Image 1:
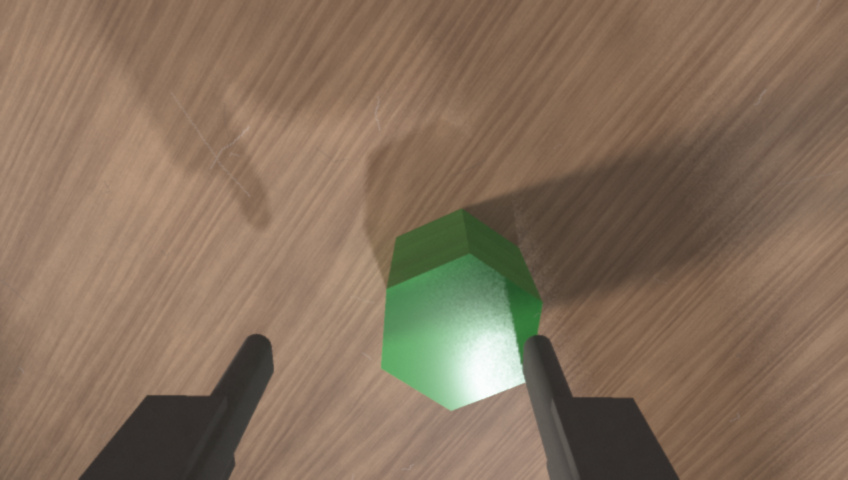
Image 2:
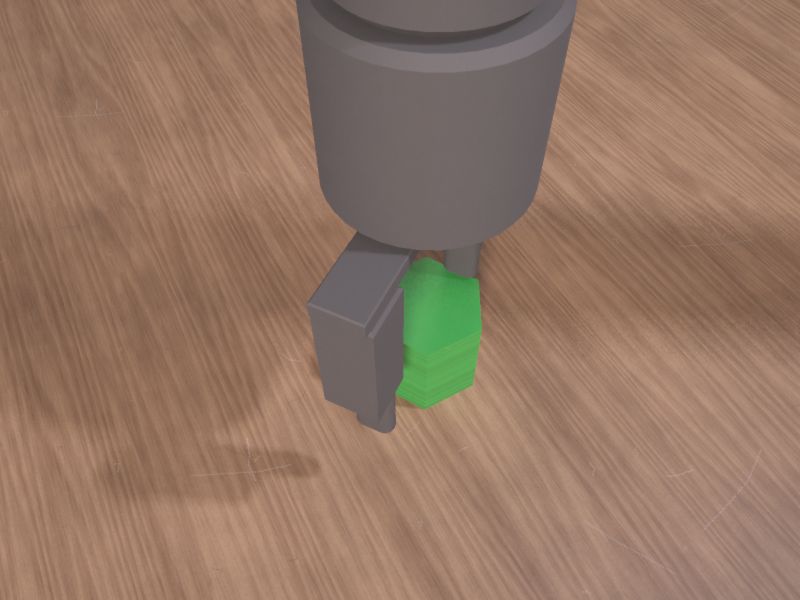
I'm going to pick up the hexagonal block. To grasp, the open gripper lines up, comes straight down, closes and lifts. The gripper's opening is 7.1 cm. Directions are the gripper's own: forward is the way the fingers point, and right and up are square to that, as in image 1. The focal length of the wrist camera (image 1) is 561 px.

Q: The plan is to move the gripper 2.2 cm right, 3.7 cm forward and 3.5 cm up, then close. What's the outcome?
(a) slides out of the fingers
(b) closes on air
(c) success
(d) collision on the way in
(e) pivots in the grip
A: a

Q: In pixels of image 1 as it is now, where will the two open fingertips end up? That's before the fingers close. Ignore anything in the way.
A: (360, 203) and (577, 203)

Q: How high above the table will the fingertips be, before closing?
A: 0.9 cm

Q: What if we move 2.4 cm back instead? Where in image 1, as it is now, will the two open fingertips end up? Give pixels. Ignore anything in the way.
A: (248, 404) and (537, 406)

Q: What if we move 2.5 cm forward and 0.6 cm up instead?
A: (293, 298) and (511, 298)

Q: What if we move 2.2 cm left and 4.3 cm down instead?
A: (215, 474) and (442, 476)

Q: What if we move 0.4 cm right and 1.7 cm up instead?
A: (285, 302) and (541, 302)

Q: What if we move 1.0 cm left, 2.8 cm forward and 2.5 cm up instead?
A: (260, 238) and (482, 239)

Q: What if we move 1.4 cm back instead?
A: (260, 381) and (530, 382)
